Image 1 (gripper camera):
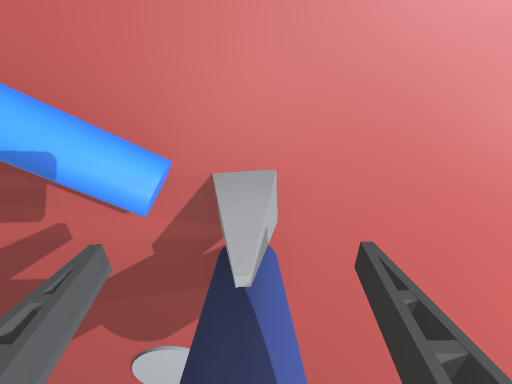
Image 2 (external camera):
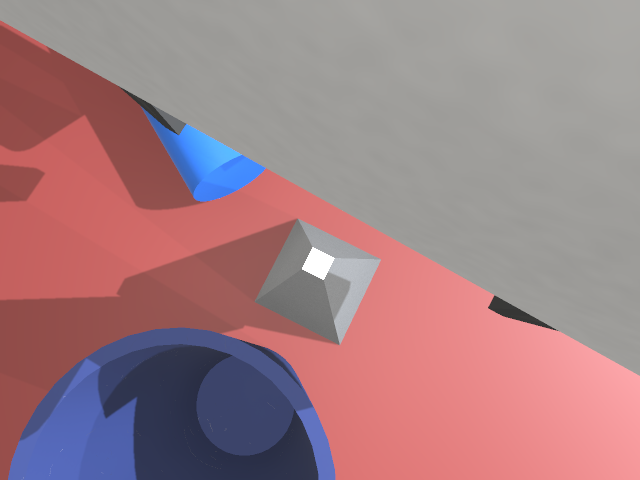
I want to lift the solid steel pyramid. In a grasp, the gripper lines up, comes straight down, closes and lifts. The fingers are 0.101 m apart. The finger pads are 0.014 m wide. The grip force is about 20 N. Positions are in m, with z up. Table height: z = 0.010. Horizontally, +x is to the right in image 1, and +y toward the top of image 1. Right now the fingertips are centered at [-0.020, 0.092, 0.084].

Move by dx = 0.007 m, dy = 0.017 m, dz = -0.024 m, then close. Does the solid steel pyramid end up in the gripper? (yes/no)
no

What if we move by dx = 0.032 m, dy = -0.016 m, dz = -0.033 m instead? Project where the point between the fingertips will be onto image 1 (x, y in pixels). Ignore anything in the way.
[297, 235]

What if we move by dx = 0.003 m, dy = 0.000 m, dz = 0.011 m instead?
[238, 277]

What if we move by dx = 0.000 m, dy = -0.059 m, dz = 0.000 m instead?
[237, 340]

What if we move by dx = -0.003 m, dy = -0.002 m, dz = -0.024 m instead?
[229, 223]
